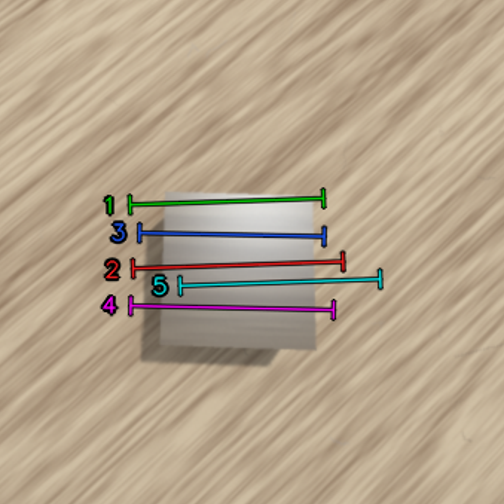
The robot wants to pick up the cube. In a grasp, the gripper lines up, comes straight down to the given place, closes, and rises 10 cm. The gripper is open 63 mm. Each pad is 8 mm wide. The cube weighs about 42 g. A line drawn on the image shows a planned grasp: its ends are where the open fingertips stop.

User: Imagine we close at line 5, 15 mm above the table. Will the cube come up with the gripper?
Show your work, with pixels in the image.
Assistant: Open fingertips: (180, 285) and (380, 279)
Way in: a finger hits the cube at (171, 298).
Answer: No
